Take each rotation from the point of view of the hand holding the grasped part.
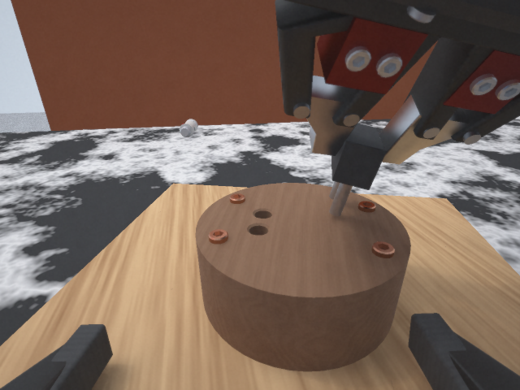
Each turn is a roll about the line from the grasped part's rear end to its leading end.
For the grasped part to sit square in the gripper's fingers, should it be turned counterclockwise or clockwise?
Counterclockwise
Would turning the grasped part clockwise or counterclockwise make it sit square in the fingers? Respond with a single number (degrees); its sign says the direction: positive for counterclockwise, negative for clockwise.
18.2
